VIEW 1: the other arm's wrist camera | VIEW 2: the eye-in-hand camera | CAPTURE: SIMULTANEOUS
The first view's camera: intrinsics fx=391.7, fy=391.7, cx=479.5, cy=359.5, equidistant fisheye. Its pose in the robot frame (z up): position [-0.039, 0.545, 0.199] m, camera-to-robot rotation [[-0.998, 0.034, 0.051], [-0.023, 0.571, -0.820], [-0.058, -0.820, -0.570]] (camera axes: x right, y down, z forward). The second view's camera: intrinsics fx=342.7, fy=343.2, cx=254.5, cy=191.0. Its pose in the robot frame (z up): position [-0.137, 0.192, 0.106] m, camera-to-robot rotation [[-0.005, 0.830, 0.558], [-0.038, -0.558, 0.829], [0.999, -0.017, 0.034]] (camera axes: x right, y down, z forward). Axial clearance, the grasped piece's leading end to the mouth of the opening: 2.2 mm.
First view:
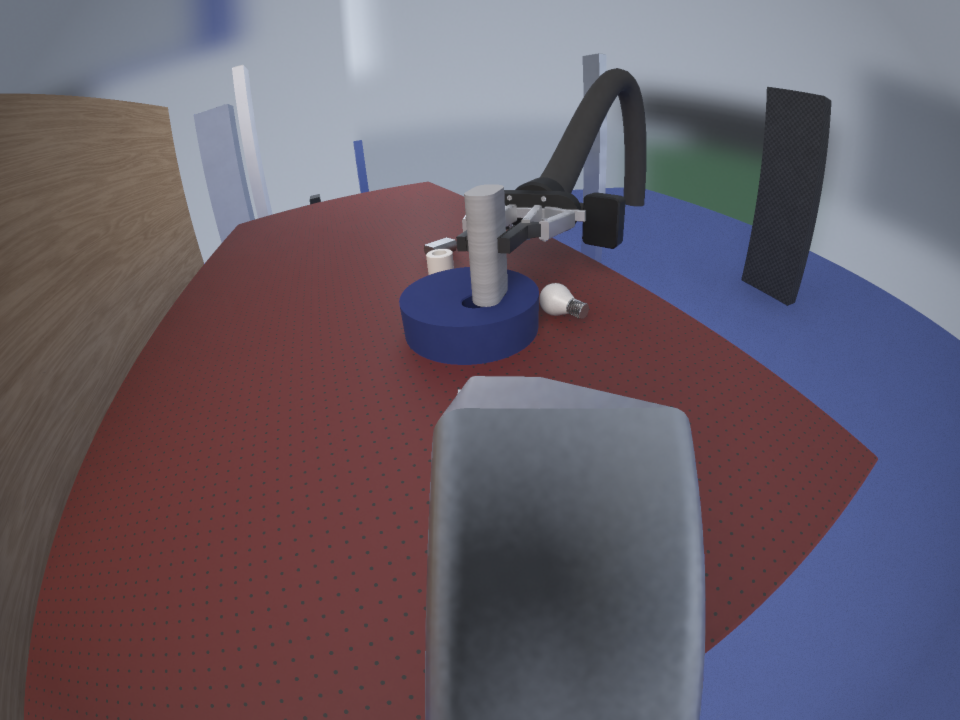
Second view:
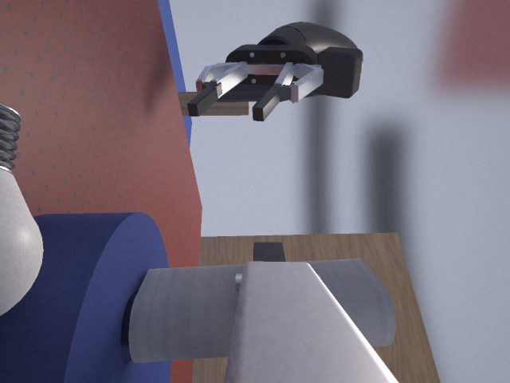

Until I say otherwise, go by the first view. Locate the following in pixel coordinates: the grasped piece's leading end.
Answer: (490, 294)
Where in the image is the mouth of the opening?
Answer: (483, 297)
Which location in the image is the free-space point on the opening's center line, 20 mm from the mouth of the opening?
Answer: (482, 273)
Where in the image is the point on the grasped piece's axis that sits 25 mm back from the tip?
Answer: (488, 264)
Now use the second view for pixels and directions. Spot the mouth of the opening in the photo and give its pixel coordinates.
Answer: (140, 322)
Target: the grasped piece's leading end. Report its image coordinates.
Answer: (144, 311)
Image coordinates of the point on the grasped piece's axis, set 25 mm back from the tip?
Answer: (215, 307)
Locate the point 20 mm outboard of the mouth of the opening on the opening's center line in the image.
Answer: (196, 320)
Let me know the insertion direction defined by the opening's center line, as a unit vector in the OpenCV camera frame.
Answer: [-1.00, 0.02, -0.03]
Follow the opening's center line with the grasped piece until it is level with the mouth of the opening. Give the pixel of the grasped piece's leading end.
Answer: (138, 311)
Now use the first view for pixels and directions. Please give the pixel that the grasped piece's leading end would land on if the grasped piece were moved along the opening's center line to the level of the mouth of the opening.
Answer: (490, 297)
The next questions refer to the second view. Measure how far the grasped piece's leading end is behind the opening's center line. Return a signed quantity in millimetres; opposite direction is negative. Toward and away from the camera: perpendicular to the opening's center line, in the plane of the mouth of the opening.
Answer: -4.0
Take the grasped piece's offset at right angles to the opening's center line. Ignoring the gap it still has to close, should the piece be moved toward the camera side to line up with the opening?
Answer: No
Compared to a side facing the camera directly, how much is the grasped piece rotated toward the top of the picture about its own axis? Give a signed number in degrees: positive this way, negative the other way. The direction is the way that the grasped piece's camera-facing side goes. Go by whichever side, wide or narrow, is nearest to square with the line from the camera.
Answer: -33
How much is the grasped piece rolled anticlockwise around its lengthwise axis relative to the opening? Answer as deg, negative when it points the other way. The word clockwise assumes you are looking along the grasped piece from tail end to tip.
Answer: 23
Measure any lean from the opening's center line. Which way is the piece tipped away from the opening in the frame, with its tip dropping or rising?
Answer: dropping
